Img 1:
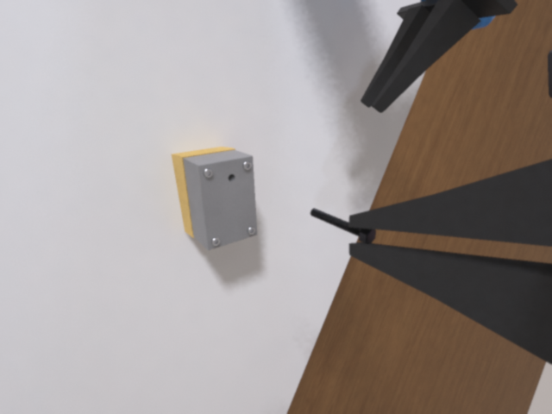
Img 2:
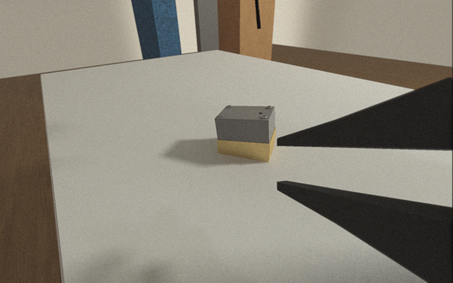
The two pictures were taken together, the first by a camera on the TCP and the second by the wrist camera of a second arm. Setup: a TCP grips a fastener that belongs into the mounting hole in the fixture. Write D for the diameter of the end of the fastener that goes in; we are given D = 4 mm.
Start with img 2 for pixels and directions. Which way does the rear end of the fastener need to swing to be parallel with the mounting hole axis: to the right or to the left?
right
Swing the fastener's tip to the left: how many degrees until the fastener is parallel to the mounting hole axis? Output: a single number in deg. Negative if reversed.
3
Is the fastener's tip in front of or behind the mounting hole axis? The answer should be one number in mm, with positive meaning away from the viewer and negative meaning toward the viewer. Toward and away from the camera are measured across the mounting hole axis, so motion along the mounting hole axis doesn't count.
-0.4
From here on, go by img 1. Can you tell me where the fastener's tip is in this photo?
x=312, y=211
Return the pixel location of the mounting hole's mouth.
x=231, y=177
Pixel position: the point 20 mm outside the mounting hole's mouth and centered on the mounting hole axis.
x=247, y=185
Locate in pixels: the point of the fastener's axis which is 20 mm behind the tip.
x=348, y=227
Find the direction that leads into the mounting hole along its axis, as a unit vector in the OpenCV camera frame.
[-0.56, -0.27, 0.78]
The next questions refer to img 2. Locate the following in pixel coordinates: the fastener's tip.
x=259, y=28
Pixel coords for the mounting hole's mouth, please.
x=260, y=113
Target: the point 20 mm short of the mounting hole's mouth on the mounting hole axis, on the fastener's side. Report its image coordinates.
x=259, y=95
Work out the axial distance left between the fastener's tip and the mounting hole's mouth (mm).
80.6
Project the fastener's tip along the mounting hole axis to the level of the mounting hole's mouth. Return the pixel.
x=262, y=113
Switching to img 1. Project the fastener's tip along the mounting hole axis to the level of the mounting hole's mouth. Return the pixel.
x=231, y=174
